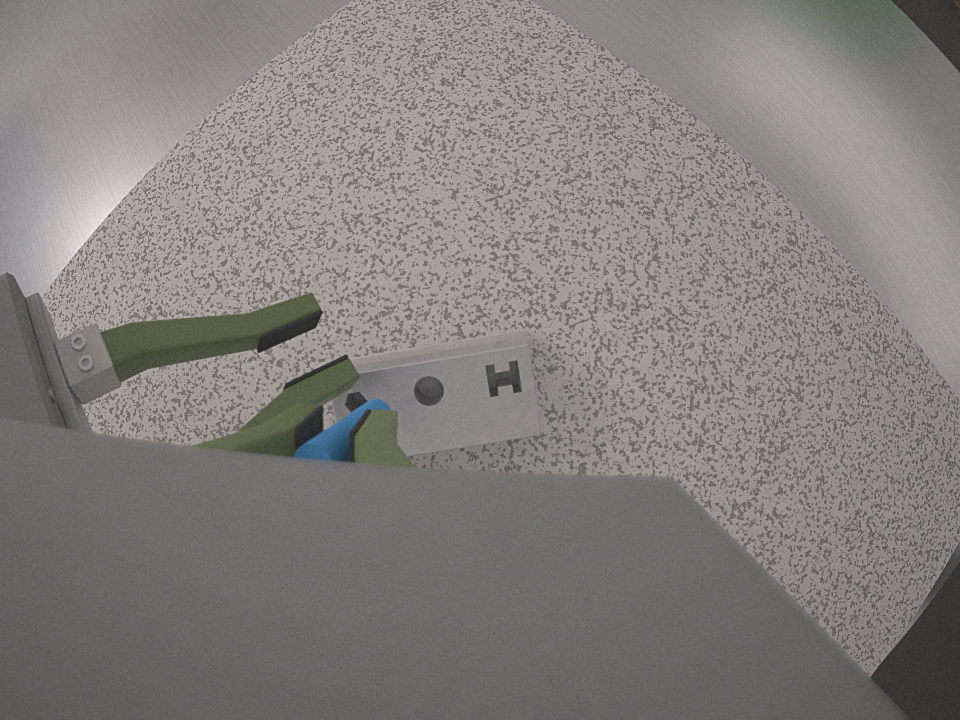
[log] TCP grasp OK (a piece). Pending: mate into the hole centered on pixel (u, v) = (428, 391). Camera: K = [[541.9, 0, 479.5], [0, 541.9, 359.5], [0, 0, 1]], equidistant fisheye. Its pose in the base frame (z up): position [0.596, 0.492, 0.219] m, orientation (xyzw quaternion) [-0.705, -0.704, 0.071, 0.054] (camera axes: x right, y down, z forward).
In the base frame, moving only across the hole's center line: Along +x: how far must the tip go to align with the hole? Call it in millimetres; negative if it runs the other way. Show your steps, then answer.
Move right ≈ 17.4 mm, along [-0.01, 1.00, -0.05]
Move down in the image ≈ -3.8 mm, along [0.95, -0.01, -0.32]
x: 17.4 × -0.01 + -3.8 × 0.95 = -3.8 mm
Final answer: -3.8
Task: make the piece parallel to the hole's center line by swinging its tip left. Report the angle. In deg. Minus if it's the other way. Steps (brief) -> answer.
Tip at (376, 414)
50 mm back along its center line: (324, 455)
If it were straight, that would be at (348, 458)
The difference has a component of 24.4 px left
At about 3.52 px/mm, that's 24.4 / 3.52 = 6.9 mm
Its tail end leans asin(6.9 / 50) = 8° that way, so its tip points right
Final answer: 8
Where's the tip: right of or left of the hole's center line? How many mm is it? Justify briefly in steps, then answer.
Tip at (376, 414), hole at (428, 391)
Gap along the axis ≈ 23.6 mm
Pushed straight in, it lands at (386, 400)
Its miss has a component of 43.0 px left
Scale that way ≈ 2.47 px/mm
Offset = 43.0 / 2.47 = 17.4 mm
Final answer: 17.4 mm left
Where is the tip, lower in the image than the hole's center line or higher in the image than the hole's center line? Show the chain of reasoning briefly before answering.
Tip at (376, 414), hole at (428, 391)
Gap along the axis ≈ 23.6 mm
Pushed straight in, it lands at (386, 400)
Its miss has a component of 9.3 px down in the image
Scale that way ≈ 2.44 px/mm
Offset = 9.3 / 2.44 = 3.8 mm
Final answer: Lower
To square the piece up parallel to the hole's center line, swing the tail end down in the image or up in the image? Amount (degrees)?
1° down
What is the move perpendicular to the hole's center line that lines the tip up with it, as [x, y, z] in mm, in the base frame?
[-3.8, 17.4, 0.3]
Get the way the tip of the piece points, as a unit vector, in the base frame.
[-0.30, 0.09, -0.95]
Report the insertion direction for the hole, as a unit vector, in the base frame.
[-0.32, -0.05, -0.95]
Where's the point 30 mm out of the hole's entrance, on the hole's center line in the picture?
(423, 408)
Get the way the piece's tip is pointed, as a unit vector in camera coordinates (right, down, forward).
[0.11, -0.13, 0.98]
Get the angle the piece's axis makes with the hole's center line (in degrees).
8
